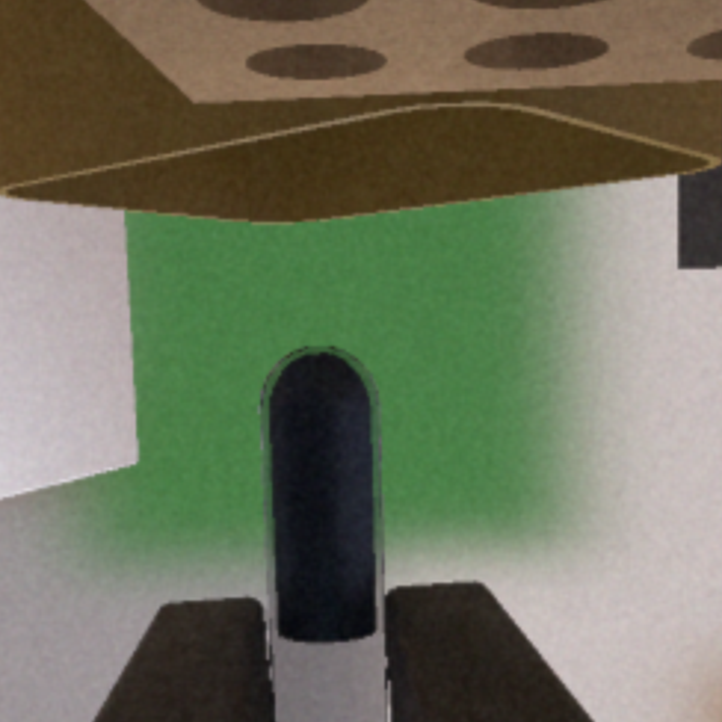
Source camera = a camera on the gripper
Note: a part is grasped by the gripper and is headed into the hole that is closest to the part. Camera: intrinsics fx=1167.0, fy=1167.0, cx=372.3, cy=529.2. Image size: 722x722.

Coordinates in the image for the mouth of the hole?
(316, 62)

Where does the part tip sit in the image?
(317, 346)

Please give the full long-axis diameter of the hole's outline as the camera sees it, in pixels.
142 px

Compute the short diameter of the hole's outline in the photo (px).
36 px

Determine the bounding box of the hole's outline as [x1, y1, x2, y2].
[245, 43, 387, 79]

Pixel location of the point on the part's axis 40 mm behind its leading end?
(328, 675)

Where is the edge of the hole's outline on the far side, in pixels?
(316, 79)

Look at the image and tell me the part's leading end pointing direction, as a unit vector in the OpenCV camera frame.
[-0.03, -0.99, -0.15]

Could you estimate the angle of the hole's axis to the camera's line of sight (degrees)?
76.5°

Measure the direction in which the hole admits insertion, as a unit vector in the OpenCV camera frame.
[-0.03, -0.99, -0.15]

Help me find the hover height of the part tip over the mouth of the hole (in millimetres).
32 mm

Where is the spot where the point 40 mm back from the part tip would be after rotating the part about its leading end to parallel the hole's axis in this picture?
(328, 675)

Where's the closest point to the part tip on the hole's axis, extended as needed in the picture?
(325, 345)
